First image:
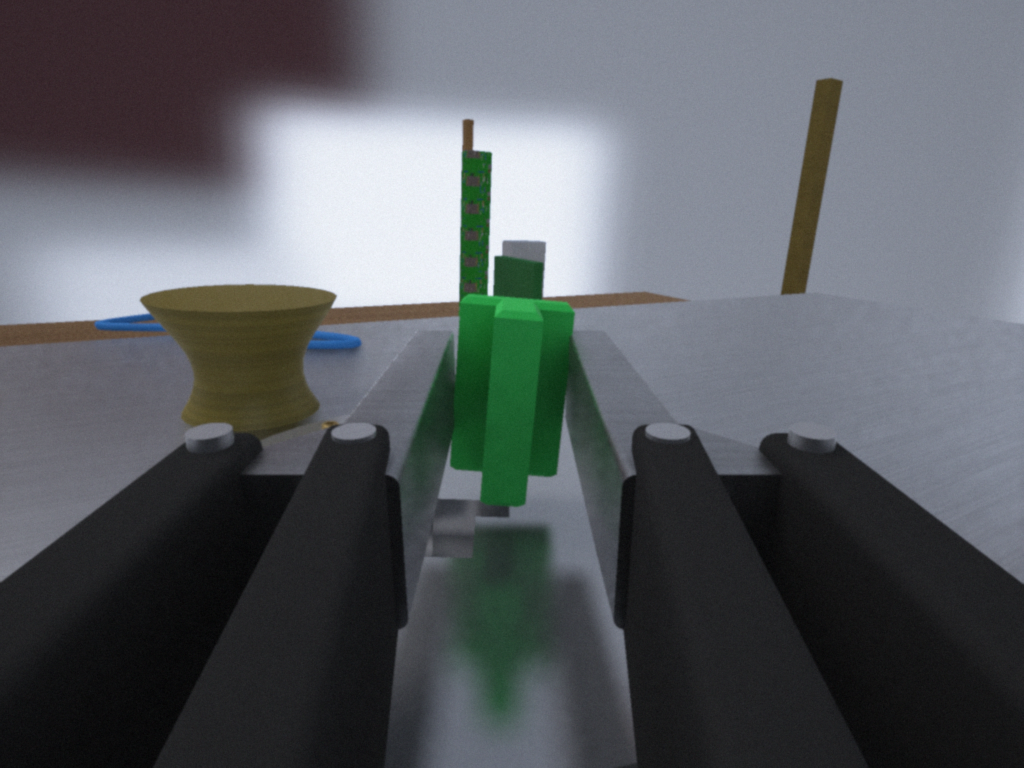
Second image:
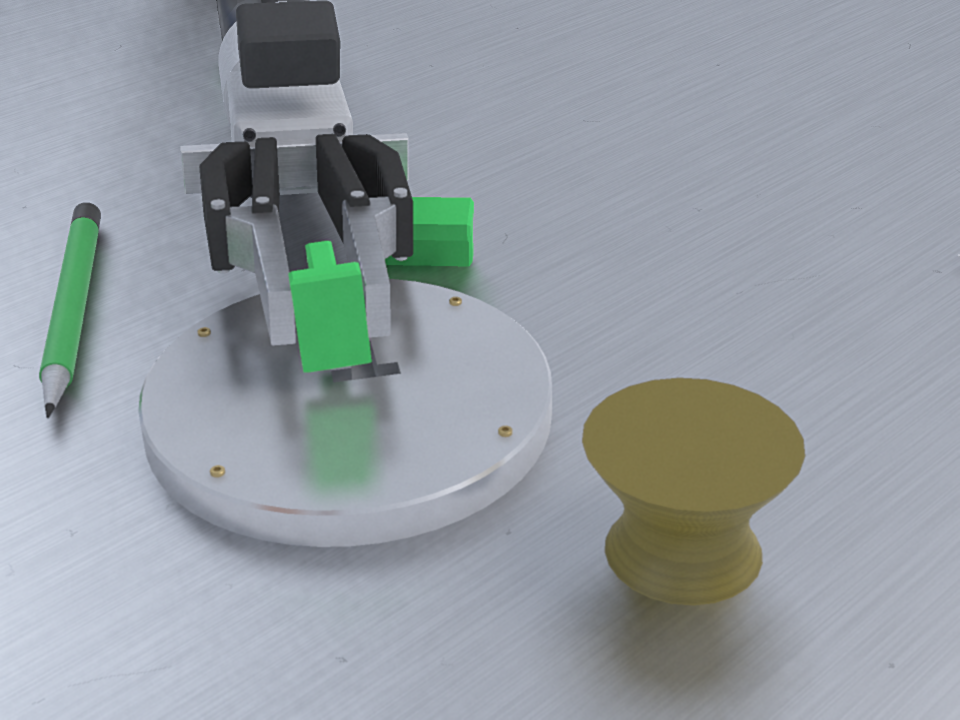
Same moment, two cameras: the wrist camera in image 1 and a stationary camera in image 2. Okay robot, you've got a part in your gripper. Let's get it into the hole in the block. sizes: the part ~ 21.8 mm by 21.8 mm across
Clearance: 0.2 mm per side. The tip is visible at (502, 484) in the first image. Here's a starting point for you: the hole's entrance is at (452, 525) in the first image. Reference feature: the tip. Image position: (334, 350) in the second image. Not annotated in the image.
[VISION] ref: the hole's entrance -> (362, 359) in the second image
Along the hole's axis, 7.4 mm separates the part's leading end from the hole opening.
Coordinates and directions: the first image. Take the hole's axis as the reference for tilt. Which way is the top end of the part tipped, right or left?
It's tipped right.
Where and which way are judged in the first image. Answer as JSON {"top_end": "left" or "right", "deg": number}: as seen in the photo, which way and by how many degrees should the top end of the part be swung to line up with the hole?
{"top_end": "left", "deg": 2.6}
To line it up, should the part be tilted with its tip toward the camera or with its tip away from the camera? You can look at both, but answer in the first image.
Tilt it 1.9° with its tip away from the camera.
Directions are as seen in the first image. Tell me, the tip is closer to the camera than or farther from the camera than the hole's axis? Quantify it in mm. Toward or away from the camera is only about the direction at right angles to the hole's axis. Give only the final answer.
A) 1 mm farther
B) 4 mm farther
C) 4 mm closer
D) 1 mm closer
B
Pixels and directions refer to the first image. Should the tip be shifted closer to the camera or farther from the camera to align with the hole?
closer
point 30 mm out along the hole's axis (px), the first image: (455, 377)
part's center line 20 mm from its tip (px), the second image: (327, 299)
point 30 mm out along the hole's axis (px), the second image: (356, 281)
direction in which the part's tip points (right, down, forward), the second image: [0.05, 0.81, 0.59]
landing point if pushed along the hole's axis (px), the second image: (335, 369)
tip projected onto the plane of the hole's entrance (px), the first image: (501, 517)
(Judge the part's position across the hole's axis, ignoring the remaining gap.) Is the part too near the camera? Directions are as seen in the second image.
Yes
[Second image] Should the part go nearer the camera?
No
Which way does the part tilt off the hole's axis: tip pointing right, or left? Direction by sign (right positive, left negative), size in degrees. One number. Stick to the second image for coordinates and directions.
+2.3
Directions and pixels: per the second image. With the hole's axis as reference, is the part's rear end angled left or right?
left
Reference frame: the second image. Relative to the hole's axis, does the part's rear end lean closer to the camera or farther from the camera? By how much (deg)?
2.1 deg closer
